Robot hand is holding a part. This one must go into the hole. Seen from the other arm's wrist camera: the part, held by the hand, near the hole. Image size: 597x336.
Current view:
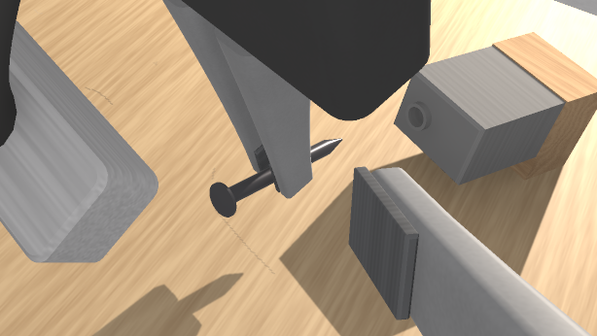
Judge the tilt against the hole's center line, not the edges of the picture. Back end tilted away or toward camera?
toward
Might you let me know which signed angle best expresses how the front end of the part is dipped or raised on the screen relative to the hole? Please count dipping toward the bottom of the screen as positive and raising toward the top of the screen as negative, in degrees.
-7°
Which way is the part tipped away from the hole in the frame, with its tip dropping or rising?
rising
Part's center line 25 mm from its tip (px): (293, 163)
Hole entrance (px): (415, 117)
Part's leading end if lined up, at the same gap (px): (341, 140)
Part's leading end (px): (341, 139)
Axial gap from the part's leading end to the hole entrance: 36 mm
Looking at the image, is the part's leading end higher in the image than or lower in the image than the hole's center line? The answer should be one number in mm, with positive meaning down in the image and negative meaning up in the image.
0
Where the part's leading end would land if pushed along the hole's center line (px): (416, 115)
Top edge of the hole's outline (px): (412, 107)
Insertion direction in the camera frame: [0.88, -0.27, 0.40]
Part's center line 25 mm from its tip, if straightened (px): (285, 157)
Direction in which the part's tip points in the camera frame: [0.79, -0.36, 0.50]
